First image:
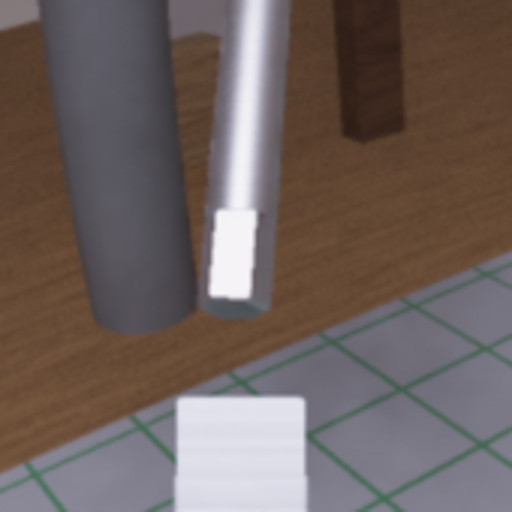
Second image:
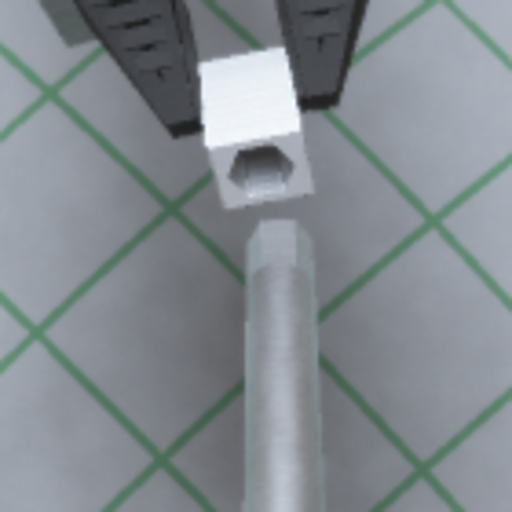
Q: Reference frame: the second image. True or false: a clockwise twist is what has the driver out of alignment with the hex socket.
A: True

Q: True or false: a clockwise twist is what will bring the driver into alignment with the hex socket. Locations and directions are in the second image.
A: False

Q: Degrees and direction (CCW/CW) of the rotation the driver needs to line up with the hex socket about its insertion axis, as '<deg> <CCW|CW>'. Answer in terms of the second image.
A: 7 CCW

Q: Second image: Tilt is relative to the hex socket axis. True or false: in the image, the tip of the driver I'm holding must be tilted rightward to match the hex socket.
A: False

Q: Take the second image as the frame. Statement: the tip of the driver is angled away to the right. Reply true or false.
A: true

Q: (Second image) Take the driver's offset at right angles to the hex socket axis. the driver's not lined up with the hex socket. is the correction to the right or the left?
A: to the left

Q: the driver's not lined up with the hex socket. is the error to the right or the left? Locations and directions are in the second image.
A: to the right

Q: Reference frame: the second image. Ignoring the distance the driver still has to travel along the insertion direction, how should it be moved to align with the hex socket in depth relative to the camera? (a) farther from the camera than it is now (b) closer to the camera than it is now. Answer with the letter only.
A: b

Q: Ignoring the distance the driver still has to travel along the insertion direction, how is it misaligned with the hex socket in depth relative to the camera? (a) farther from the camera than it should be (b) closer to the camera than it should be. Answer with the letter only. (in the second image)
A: a

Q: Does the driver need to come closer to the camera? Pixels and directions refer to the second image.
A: Yes.
